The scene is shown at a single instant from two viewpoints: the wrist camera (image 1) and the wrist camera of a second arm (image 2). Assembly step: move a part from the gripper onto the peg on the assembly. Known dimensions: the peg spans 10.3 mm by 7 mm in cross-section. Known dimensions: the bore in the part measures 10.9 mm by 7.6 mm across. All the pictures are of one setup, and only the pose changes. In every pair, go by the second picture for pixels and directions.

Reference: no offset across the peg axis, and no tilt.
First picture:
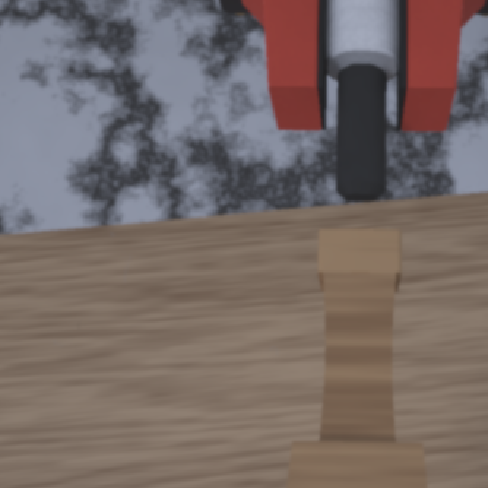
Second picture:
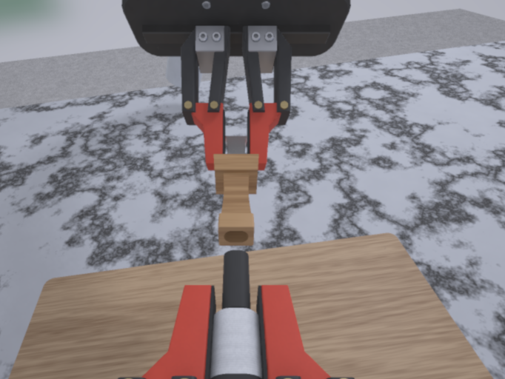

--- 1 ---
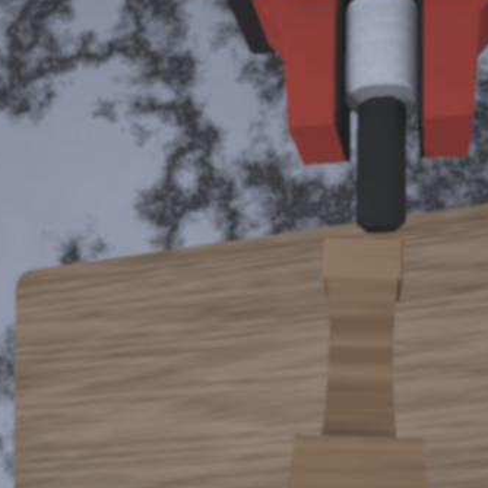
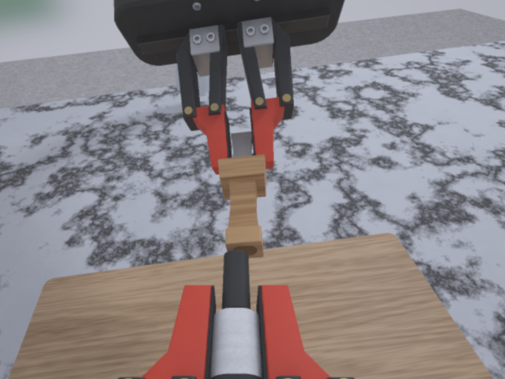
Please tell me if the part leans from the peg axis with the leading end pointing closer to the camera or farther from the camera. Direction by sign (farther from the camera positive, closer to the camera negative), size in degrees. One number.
6
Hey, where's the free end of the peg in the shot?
(236, 252)
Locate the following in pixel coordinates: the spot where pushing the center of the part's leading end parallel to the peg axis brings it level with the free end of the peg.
(245, 257)

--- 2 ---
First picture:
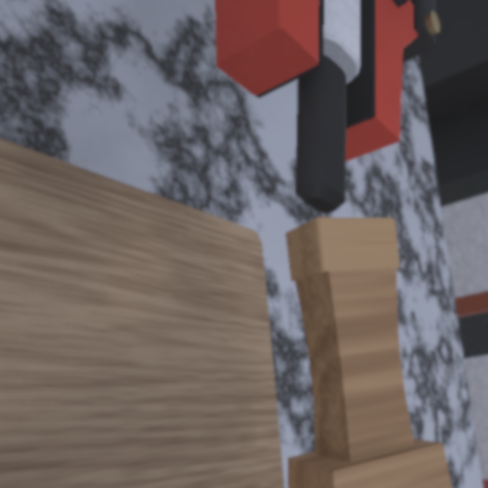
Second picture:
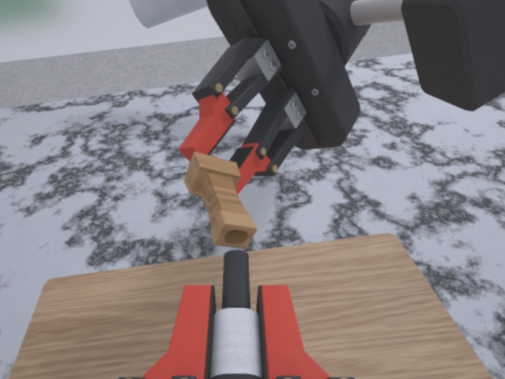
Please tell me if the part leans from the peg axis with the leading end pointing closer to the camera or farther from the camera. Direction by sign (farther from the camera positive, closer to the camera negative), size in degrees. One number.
-3
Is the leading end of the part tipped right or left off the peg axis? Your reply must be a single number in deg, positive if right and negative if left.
16
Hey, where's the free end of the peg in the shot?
(236, 252)
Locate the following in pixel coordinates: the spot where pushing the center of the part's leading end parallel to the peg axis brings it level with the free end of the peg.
(236, 245)
